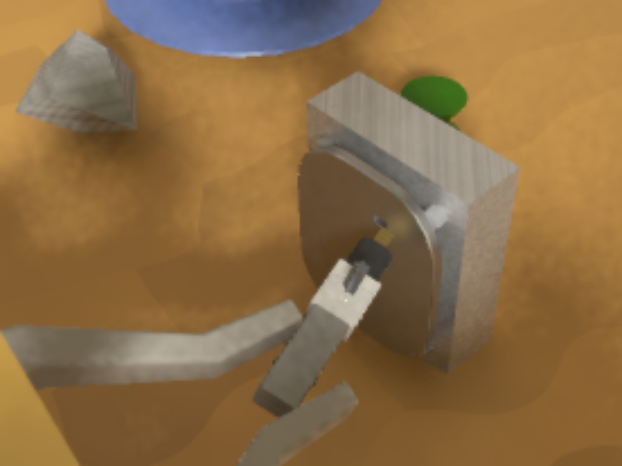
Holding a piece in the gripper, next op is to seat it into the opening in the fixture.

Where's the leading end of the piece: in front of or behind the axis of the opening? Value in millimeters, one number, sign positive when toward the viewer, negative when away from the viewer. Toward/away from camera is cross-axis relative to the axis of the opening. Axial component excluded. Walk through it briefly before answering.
Leading end at [387, 232], opening at [380, 222]
Gap along the axis ≈ 0.7 mm
Pushed straight in, it lands at [389, 230]
Its miss has a component of 3.2 px toward the viewer
Scale that way ≈ 2.28 px/mm
Offset = 3.2 / 2.28 = 1.4 mm
So: +1.4
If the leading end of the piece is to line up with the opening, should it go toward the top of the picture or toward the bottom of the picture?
up
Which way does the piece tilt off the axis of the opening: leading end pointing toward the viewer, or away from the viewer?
away
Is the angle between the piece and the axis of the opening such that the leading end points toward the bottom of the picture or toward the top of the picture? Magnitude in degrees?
17° up
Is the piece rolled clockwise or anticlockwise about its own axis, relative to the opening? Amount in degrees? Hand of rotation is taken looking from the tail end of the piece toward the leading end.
Unclear from this view: somewhere between 70° clockwise and 7° clockwise. I'd look again from closer, or from another side.
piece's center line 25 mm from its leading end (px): [338, 306]
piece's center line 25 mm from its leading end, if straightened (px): [311, 285]
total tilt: 18°
